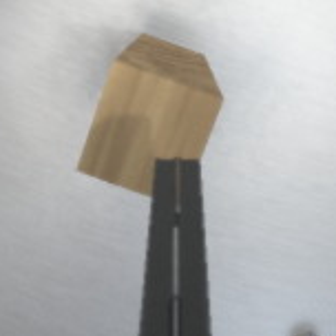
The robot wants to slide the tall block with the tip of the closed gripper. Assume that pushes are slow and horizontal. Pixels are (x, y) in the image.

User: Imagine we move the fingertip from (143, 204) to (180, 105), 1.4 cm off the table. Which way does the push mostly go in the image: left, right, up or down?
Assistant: up

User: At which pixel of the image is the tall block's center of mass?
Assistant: (156, 98)

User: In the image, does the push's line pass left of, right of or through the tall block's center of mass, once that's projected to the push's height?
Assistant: Right of it

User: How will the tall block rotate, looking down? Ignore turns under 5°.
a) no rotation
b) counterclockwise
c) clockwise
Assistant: b
